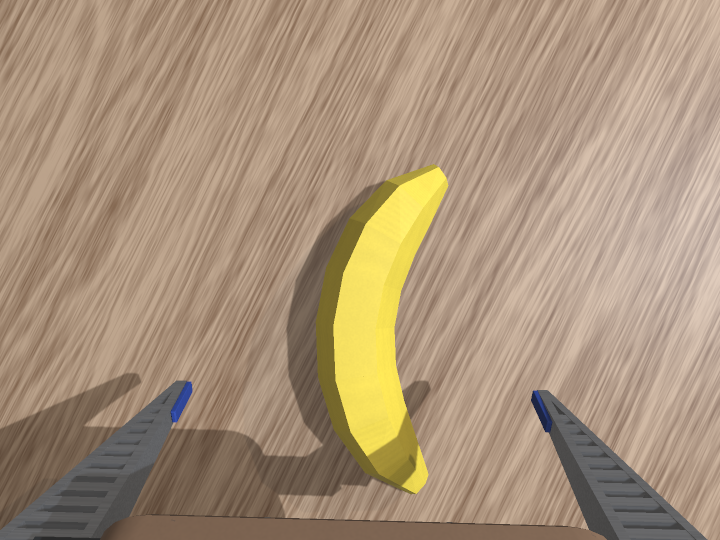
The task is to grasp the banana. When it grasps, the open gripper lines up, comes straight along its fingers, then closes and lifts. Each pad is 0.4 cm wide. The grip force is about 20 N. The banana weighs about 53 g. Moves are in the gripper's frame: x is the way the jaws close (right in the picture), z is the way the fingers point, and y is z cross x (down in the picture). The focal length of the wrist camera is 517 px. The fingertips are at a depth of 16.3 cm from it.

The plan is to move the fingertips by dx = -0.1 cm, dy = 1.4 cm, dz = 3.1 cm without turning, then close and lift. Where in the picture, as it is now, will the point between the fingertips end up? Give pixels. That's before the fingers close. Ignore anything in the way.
[358, 370]

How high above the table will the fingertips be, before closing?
0.8 cm

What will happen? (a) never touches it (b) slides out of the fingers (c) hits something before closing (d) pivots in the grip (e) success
e

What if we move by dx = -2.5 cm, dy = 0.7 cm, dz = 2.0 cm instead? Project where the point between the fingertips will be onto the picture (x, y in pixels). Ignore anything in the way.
[293, 369]
